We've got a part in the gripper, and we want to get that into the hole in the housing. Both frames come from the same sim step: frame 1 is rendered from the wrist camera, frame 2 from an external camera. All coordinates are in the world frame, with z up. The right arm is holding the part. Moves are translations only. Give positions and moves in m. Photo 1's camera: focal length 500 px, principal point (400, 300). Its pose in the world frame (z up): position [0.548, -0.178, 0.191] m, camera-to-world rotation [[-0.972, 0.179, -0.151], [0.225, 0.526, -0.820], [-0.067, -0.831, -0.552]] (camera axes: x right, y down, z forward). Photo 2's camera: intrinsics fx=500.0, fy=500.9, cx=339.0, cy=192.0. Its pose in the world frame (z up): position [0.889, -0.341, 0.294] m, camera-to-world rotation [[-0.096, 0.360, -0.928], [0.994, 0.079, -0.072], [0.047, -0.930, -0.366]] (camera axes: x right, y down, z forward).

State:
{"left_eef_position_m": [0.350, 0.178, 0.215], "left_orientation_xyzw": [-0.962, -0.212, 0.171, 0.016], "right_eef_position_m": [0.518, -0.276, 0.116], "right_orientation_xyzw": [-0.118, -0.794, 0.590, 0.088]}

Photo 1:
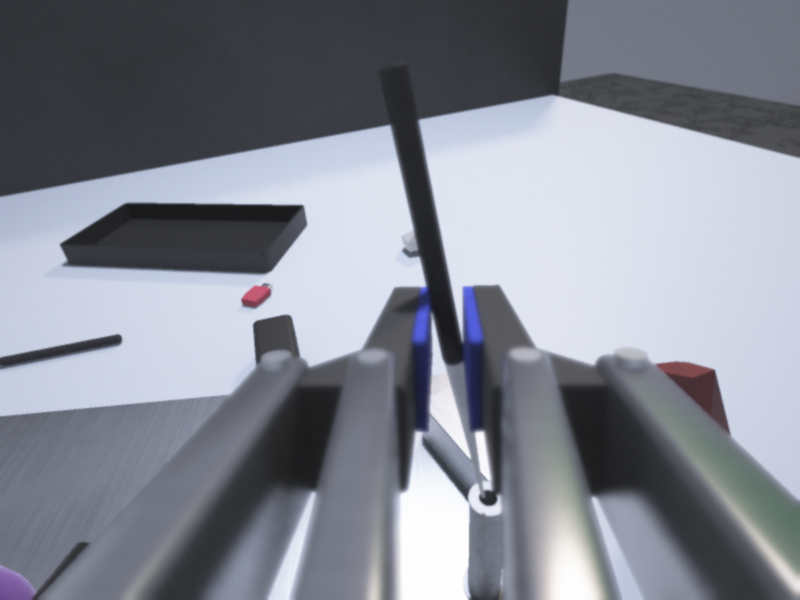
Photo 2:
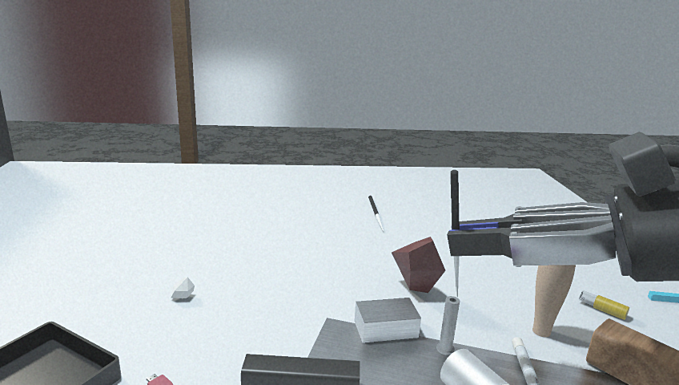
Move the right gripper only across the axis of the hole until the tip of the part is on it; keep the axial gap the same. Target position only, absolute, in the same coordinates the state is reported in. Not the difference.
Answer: [0.515, -0.279, 0.116]
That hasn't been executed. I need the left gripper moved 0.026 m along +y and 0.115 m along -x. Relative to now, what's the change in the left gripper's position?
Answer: [-0.115, 0.026, 0.000]
